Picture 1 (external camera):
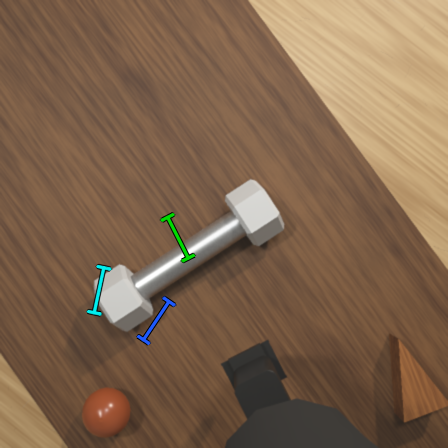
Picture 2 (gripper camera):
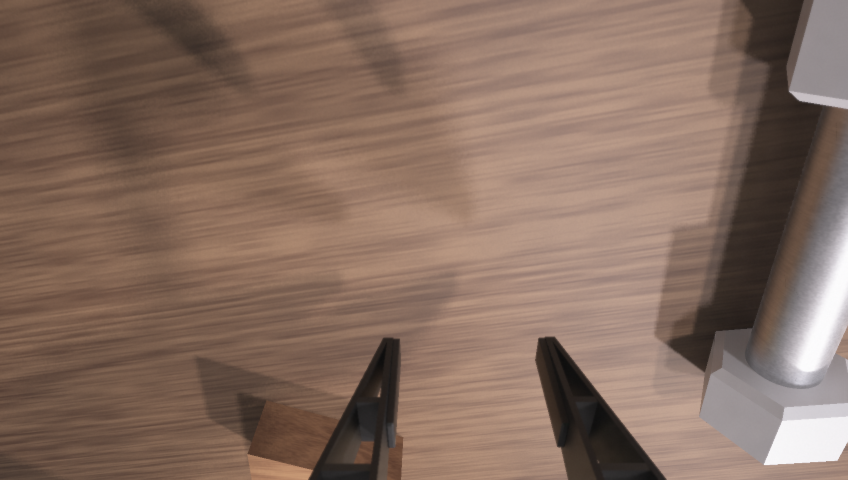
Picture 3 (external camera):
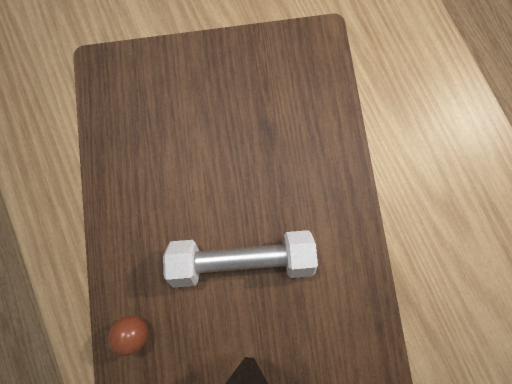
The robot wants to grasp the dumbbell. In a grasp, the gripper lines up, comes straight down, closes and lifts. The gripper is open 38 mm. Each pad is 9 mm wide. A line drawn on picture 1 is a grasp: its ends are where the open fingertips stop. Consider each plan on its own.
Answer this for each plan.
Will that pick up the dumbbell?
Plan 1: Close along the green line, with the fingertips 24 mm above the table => No.
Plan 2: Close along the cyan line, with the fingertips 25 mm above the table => No.
